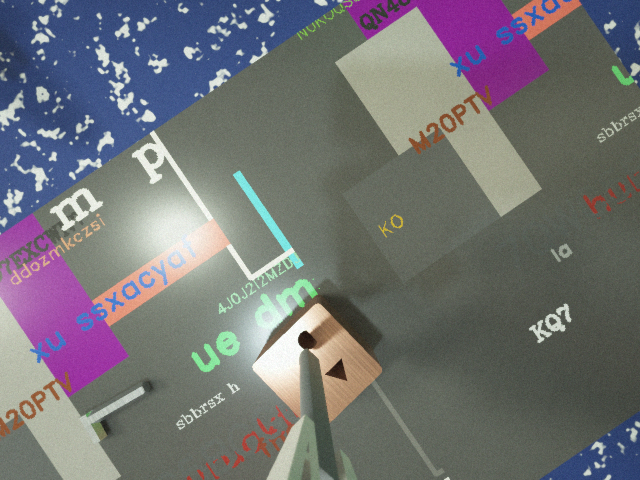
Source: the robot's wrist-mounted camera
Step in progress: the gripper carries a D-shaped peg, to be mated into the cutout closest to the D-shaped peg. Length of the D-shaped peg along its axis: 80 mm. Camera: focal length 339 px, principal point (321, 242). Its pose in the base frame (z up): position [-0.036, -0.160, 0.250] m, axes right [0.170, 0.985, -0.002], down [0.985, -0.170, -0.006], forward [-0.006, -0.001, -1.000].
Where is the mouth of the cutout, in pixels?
(307, 339)
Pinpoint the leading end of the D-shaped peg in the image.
(309, 357)
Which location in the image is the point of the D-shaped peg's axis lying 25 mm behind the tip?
(311, 381)
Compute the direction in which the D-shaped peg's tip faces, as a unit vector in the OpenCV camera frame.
[-0.07, -0.07, 0.99]
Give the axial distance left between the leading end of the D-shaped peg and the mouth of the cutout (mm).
16 mm
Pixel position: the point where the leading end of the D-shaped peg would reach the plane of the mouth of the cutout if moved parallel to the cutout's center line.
(310, 348)
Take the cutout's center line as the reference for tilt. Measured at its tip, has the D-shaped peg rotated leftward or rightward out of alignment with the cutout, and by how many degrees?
Leftward, 4.9°
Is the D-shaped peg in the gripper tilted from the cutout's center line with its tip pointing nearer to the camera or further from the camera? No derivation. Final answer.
Nearer
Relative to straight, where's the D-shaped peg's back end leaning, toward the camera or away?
It's leaning away from the camera.
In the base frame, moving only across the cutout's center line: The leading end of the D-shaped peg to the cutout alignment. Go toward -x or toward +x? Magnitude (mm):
-x, 5 mm
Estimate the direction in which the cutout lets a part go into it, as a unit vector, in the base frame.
[0.00, 0.00, -1.00]
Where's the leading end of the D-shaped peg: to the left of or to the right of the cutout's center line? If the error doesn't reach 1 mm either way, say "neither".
Right
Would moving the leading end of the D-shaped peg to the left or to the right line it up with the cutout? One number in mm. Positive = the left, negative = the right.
2
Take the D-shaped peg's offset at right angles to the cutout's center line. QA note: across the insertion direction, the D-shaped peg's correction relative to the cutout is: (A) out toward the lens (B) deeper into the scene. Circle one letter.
A
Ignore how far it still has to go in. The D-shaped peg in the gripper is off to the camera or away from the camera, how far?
Away from the camera, 4 mm.
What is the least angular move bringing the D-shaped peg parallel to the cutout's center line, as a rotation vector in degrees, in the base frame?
[4, -5, 0]
